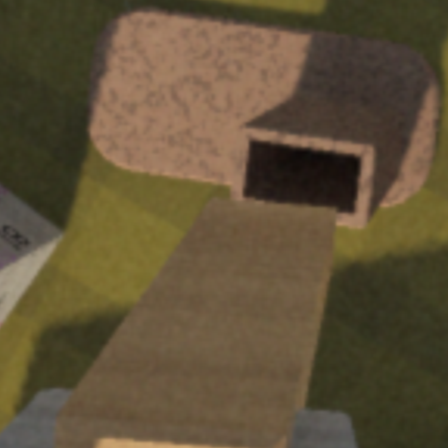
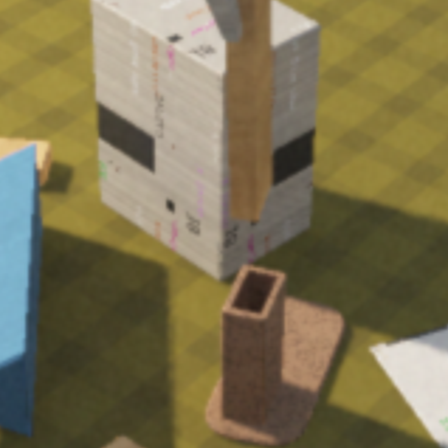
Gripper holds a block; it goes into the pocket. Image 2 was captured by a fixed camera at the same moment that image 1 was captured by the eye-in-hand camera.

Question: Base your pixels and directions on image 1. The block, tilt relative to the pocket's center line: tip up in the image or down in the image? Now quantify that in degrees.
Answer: 1° up
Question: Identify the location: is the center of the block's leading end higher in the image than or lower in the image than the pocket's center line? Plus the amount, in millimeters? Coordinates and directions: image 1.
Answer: 1.2 mm lower
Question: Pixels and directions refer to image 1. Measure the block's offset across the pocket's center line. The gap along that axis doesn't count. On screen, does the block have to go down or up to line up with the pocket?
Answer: Up
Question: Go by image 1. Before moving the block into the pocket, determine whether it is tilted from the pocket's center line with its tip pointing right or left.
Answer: Left
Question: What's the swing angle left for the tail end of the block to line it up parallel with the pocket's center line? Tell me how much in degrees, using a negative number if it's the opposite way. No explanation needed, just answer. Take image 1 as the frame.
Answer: +6
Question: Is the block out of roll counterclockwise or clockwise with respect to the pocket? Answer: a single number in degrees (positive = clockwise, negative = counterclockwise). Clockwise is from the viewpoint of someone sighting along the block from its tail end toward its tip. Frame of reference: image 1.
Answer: -2
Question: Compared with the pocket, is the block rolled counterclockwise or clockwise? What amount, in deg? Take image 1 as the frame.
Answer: 2° counterclockwise
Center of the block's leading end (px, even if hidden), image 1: (272, 230)
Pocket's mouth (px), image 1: (302, 176)
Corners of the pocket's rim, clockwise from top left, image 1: (249, 138), (362, 155), (355, 215), (242, 197)
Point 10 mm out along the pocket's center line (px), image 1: (289, 187)
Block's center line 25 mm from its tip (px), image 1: (252, 279)
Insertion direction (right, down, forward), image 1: [0.10, -0.05, 0.99]
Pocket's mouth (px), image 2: (254, 291)
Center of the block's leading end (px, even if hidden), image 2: (251, 202)
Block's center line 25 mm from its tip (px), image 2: (250, 135)
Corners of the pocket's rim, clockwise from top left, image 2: (248, 269), (278, 275), (261, 314), (229, 307)
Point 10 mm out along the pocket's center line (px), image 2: (255, 265)
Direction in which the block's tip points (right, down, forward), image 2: [-0.08, 0.68, 0.73]
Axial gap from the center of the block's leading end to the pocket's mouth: 35.0 mm
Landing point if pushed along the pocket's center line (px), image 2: (249, 296)
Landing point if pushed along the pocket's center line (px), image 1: (318, 184)
